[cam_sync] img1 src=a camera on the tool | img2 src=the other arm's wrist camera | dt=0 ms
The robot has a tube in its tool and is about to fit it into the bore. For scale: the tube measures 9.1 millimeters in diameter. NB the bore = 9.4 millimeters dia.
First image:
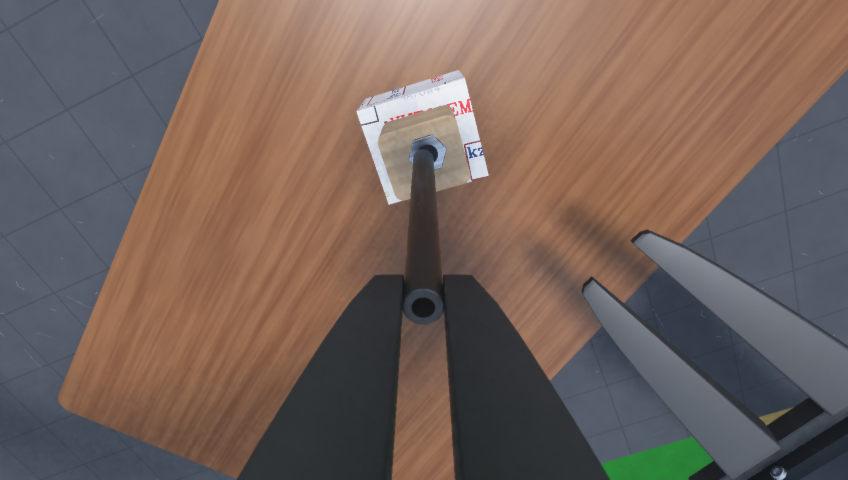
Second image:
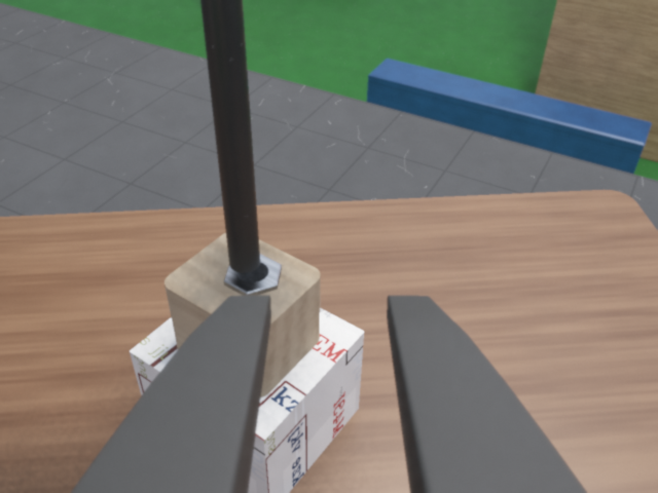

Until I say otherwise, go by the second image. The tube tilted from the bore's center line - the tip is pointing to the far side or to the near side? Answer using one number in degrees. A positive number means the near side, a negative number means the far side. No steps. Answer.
0
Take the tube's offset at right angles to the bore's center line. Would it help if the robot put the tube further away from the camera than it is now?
No
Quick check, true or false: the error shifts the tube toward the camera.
False
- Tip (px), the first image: (423, 159)
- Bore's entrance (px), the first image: (427, 154)
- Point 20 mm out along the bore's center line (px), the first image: (428, 167)
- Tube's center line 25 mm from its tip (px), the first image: (423, 175)
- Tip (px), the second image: (244, 262)
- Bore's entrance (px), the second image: (252, 271)
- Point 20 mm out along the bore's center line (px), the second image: (248, 218)
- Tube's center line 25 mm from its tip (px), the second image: (238, 193)
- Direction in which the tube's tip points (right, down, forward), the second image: [-0.02, 0.76, 0.65]
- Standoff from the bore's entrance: 3.0 mm
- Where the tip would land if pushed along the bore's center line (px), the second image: (245, 270)
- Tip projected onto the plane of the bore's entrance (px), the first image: (423, 157)
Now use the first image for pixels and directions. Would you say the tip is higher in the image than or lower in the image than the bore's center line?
Lower
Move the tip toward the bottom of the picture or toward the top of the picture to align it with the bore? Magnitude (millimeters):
1.3 mm up
